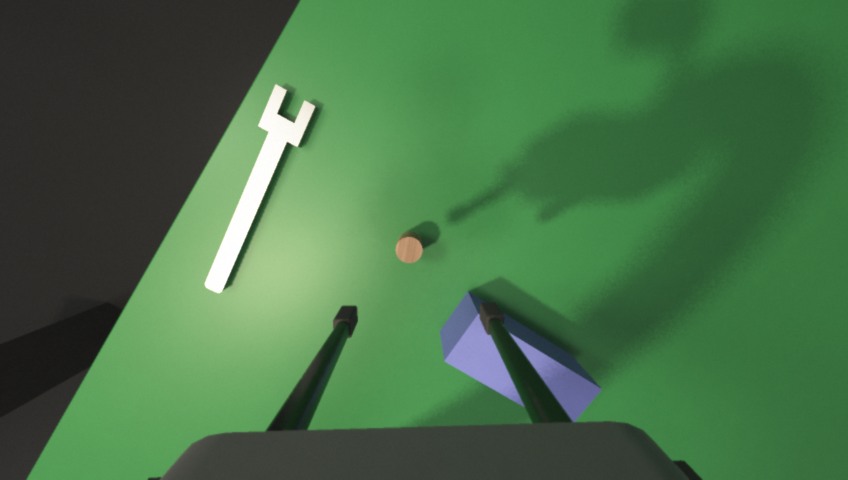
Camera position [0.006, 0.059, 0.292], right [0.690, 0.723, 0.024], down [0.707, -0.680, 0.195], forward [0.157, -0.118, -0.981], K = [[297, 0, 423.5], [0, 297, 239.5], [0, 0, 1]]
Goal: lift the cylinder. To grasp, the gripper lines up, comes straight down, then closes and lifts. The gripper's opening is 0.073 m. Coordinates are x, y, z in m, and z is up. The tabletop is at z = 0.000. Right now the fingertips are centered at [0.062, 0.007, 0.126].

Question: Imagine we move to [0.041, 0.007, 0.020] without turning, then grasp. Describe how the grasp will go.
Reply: It's held firmly, and lifts cleanly.

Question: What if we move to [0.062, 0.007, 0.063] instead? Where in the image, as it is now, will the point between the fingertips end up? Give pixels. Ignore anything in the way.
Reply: [418, 278]

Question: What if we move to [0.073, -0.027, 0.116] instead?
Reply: [393, 349]

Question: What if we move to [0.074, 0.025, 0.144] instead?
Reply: [458, 320]
